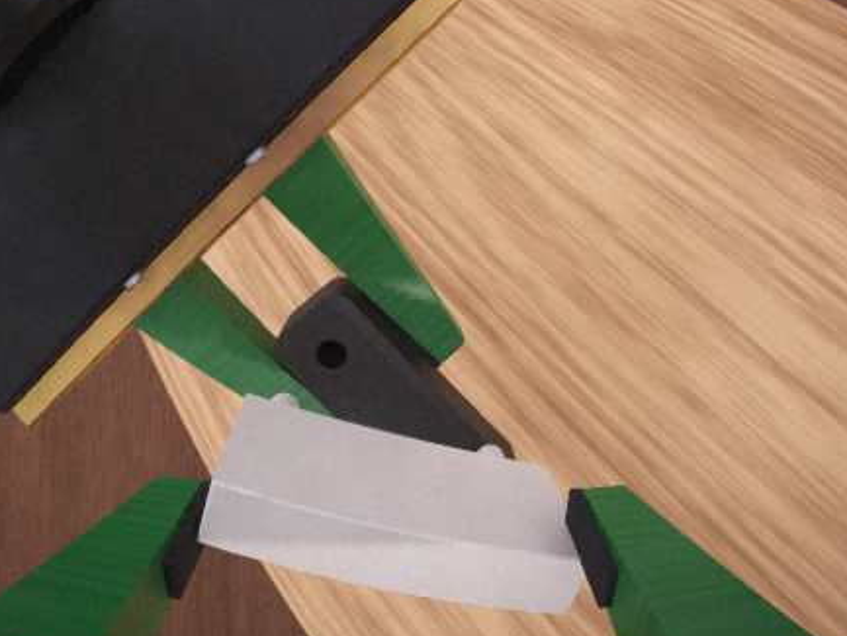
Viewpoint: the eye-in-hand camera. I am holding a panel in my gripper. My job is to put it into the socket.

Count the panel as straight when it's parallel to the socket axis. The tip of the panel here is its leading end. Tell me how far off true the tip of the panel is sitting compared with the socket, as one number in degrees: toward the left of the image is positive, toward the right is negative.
3°
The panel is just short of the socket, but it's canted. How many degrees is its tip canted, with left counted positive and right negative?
+3°
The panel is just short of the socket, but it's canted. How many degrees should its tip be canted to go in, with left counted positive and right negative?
-3°
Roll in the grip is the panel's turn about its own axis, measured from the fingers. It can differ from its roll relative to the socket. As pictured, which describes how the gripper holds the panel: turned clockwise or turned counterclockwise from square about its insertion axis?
It's held turned clockwise from square.
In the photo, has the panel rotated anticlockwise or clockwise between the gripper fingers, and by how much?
It has rotated 16° clockwise between the fingers.
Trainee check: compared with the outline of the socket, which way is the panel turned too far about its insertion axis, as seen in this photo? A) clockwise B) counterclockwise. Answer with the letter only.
B
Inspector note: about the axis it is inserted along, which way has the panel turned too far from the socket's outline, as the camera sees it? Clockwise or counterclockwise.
counterclockwise
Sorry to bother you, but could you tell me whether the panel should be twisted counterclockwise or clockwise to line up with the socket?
Clockwise
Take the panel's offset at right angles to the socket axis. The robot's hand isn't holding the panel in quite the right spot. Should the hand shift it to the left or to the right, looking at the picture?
It should shift it to the right.
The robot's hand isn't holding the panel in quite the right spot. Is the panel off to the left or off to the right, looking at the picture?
It's off to the left.
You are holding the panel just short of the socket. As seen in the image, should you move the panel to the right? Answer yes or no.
Yes
